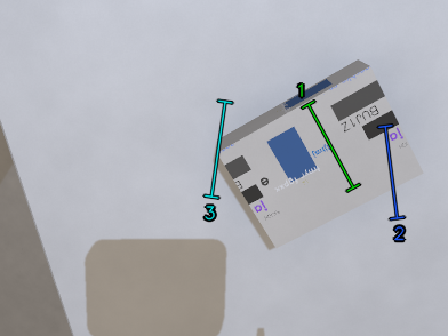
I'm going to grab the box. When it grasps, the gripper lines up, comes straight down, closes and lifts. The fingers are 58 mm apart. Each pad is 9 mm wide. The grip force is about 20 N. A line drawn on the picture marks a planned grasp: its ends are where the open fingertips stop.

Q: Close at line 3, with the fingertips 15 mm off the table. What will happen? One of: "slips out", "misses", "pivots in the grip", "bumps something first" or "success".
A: slips out
